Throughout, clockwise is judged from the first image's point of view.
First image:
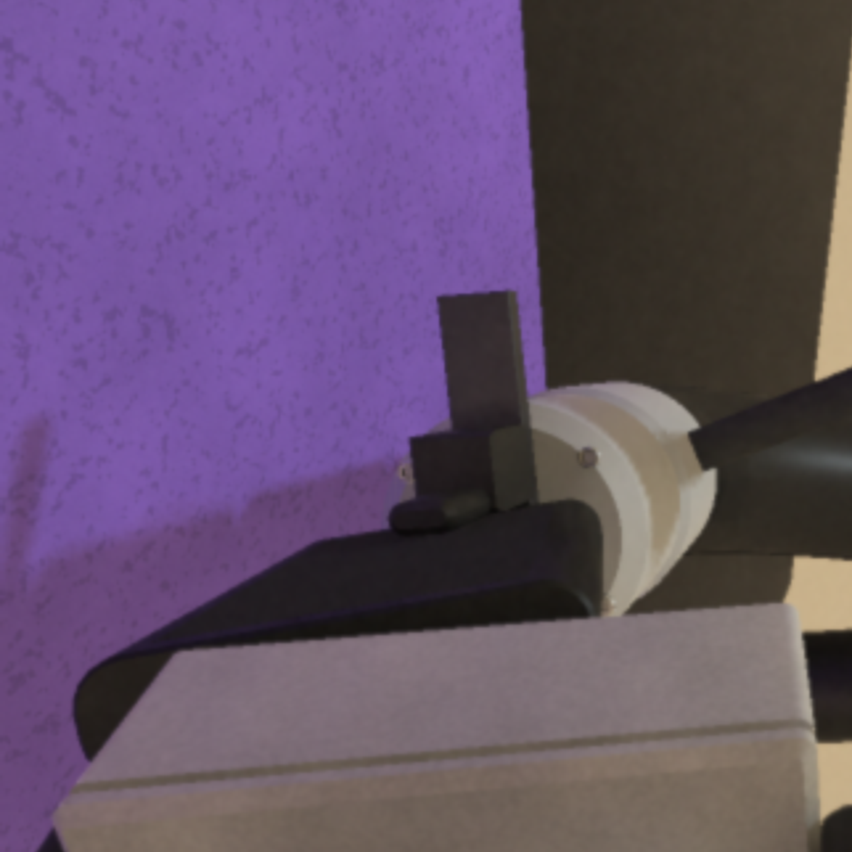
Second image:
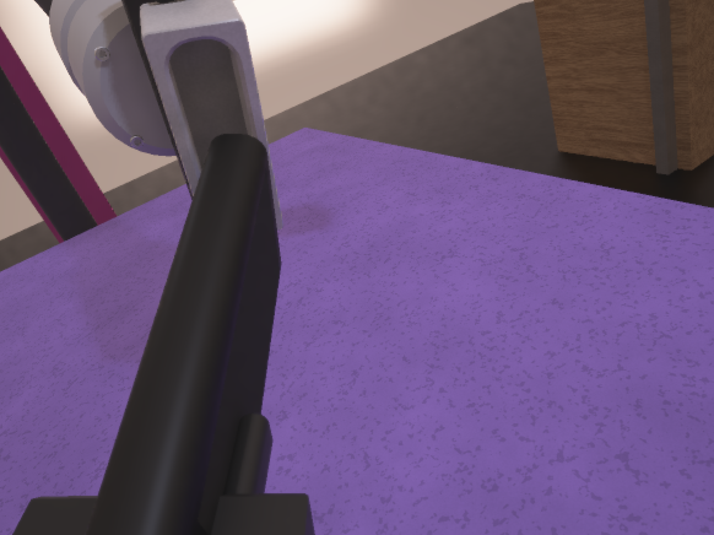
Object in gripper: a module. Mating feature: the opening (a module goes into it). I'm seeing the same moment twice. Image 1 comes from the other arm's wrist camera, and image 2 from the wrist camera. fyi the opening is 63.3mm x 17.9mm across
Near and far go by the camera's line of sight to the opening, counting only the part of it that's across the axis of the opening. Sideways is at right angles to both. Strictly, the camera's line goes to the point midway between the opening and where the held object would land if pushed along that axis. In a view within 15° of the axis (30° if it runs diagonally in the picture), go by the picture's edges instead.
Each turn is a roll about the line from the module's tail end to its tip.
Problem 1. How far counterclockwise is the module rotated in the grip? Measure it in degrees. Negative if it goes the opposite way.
4
